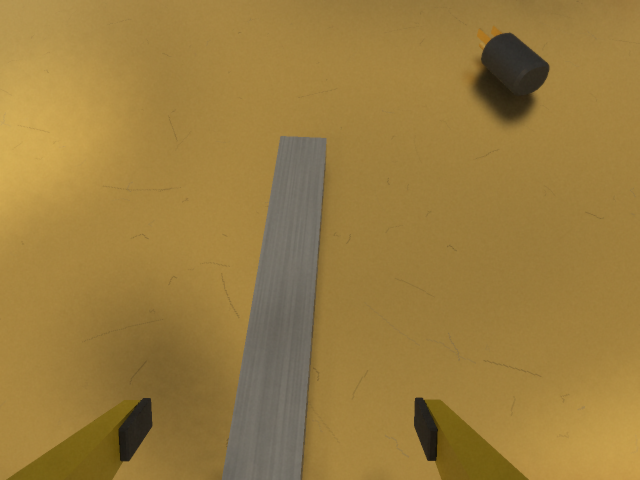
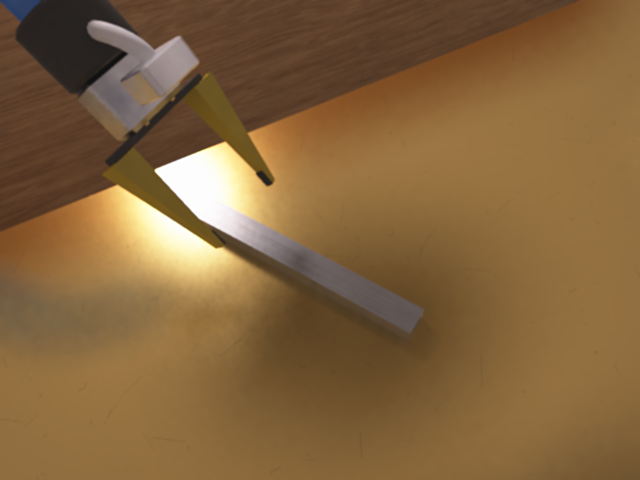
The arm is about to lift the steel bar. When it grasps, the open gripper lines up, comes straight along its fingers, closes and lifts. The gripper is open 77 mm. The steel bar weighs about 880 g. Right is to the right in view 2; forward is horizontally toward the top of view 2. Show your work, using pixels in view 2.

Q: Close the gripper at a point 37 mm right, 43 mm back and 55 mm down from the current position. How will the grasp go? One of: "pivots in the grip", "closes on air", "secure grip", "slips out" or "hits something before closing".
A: Open fingertips: [267, 314] and [308, 254]
Their height above the table: 8 mm
Way in: a finger hits the steel bar at [297, 243].
Answer: hits something before closing
